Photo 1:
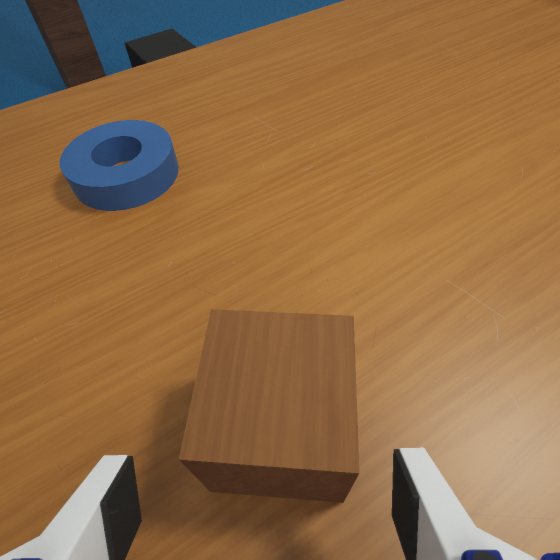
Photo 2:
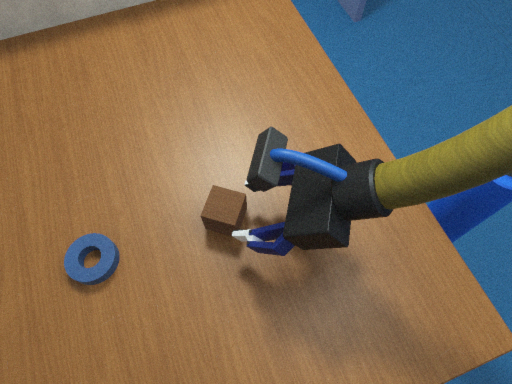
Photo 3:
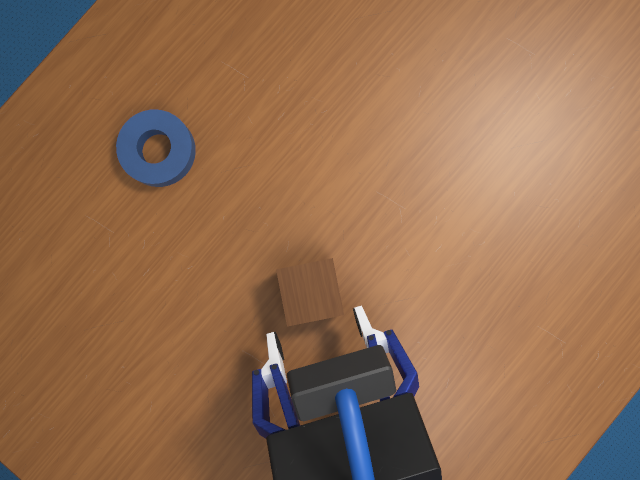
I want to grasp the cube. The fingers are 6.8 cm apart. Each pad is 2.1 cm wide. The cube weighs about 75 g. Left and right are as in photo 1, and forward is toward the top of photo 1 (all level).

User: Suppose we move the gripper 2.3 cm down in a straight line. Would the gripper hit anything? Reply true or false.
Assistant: false
